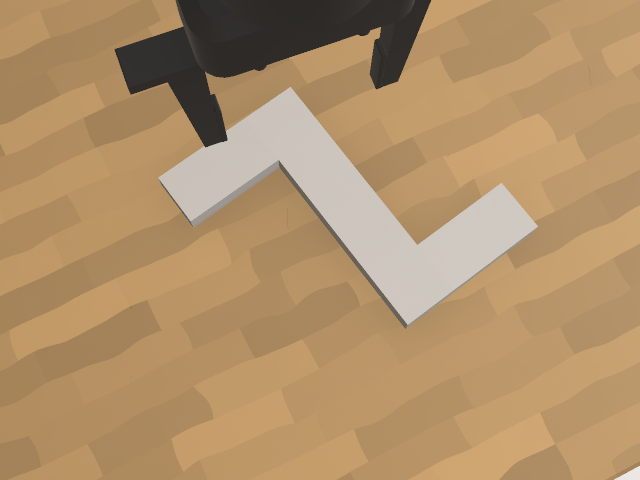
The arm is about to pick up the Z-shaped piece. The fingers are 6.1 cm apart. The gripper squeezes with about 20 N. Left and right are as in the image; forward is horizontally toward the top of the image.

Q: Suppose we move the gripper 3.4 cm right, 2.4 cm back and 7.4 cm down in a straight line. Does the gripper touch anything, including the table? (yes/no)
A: no
